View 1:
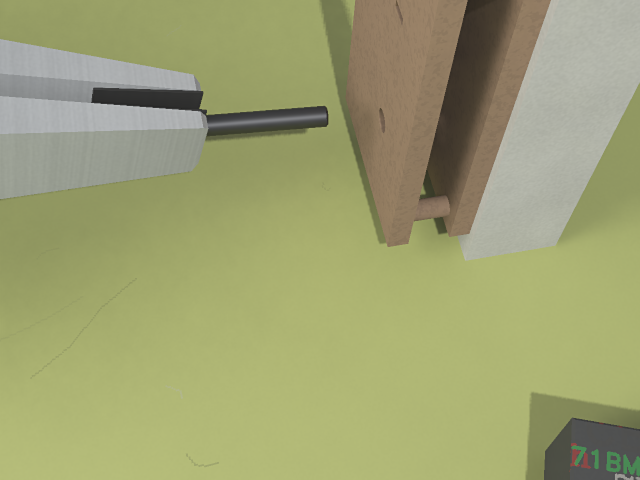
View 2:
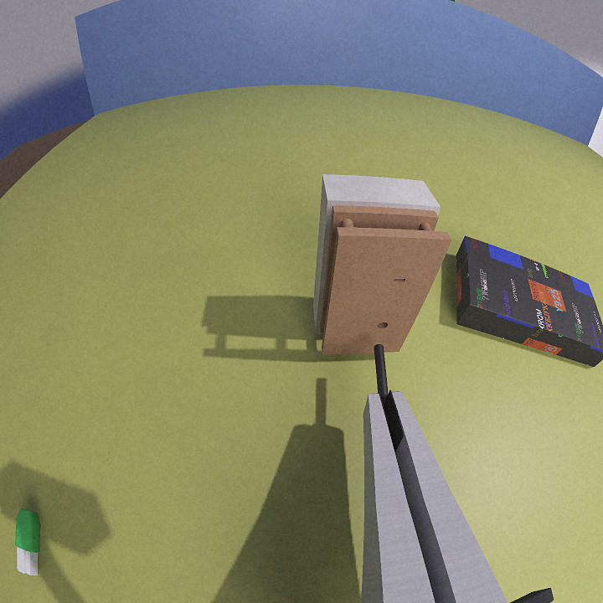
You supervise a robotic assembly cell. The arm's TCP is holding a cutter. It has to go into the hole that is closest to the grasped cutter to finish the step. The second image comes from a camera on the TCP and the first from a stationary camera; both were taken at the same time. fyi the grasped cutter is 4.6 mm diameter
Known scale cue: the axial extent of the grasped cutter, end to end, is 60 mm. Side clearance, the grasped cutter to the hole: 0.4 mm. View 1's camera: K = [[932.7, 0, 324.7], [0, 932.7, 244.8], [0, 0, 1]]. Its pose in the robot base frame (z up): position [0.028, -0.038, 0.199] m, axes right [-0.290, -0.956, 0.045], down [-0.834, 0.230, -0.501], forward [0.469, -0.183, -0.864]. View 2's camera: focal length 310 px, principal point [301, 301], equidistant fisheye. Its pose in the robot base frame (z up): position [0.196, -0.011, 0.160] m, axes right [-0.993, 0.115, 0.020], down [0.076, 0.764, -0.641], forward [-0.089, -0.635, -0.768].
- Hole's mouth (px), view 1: [382, 120]
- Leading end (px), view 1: [327, 116]
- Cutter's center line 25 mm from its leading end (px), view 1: [213, 125]
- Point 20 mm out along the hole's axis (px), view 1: [292, 133]
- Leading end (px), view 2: [378, 346]
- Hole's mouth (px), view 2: [382, 325]
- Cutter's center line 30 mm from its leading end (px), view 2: [383, 404]
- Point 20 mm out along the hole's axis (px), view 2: [390, 360]
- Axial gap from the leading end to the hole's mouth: 11.3 mm
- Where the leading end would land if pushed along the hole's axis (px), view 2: [374, 326]
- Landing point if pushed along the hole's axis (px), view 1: [377, 109]

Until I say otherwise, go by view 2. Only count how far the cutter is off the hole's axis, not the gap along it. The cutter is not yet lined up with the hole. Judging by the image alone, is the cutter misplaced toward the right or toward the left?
Toward the left

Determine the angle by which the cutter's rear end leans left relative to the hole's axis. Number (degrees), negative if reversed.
+4
